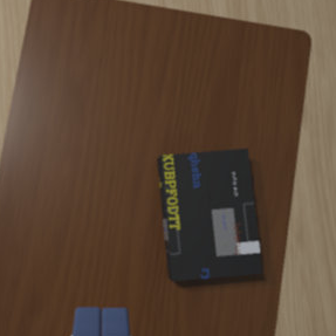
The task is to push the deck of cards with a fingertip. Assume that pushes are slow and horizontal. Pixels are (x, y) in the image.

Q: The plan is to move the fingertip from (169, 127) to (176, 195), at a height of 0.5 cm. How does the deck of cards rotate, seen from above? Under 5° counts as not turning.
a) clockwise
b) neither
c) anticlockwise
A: c
